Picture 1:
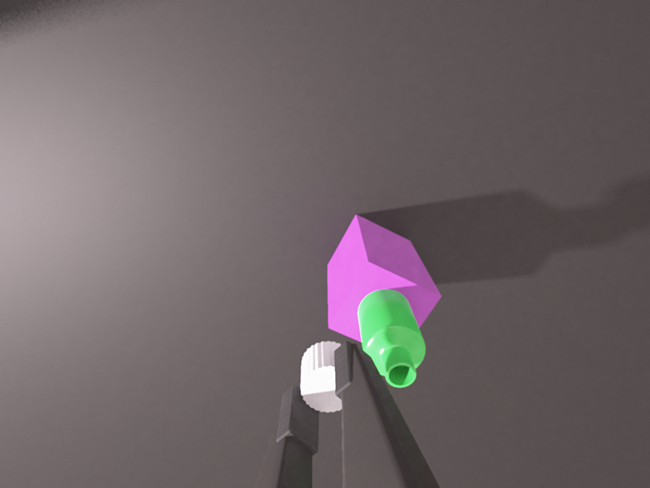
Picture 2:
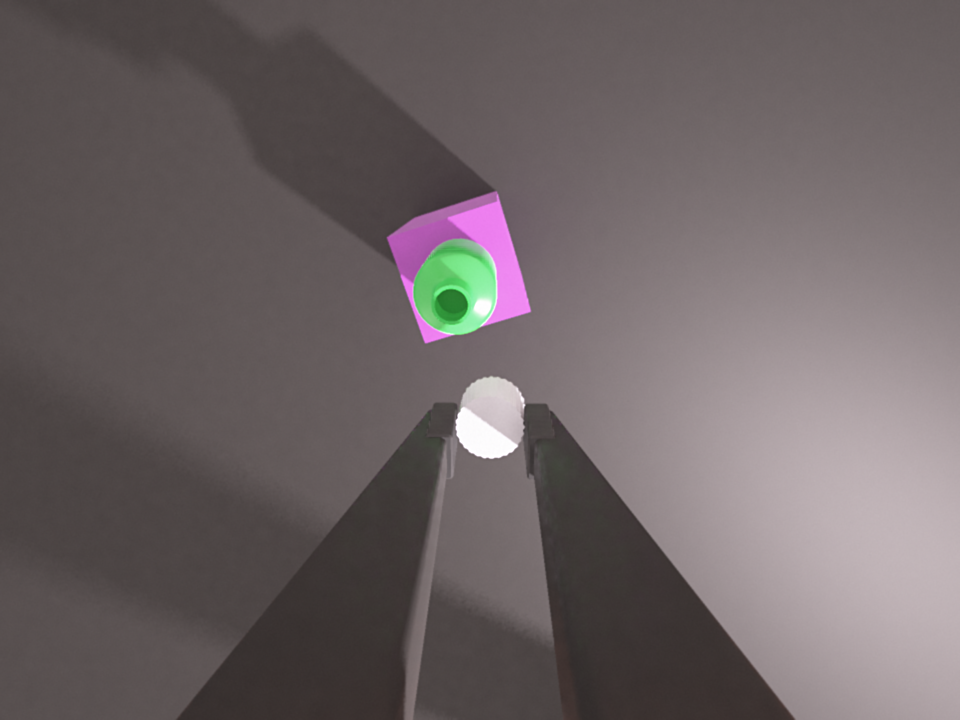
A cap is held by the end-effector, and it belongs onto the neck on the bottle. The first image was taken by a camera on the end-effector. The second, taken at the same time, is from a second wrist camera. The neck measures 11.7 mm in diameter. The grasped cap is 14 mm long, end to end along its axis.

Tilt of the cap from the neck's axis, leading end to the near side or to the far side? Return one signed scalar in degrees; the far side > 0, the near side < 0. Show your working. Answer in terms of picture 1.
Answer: If it were straight, the cap would be seen about 39° from end-on
It's seen about 36° from end-on
Its rear end leans 39 - 36 = 3° to the near side, so its leading end points to the far side
Final answer: +3

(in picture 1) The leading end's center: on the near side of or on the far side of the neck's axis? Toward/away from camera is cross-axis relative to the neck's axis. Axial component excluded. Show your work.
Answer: Picture 1: leading end at (327, 363), neck at (401, 375)
Picture 2: leading end at (492, 406), neck at (451, 305)
Let g be the gap along the axis, d the offset away from picture 1's camera, and s the offset to the right in picture 1
s ≈ -26.0 mm
In picture 1 it looks -9.5 mm out along the axis: 0.66 g + 0.74 d + 0.09 s = -9.5
In picture 2 it looks 24.2 mm out along the axis: 0.25 g - 0.91 d - 0.33 s = 24.2
Solving: g = 6.4 mm, d = -15.4 mm
Final answer: near side

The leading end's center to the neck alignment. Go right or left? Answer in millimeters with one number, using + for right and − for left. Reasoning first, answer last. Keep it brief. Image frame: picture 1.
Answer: Leading end at (327, 363), neck at (401, 375)
Gap along the axis ≈ 6.5 mm
Pushed straight on, it lands at (327, 351)
Its miss has a component of 69.6 px left
Scale that way ≈ 2.67 px/mm
Offset = 69.6 / 2.67 = 26.1 mm
Final answer: +26.1
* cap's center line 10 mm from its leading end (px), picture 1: (328, 381)
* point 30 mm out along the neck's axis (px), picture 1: (419, 442)
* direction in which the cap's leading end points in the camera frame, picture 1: [-0.04, -0.32, 0.95]
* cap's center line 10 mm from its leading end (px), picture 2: (490, 421)
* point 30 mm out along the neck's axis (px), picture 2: (442, 336)
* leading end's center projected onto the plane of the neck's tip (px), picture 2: (492, 397)
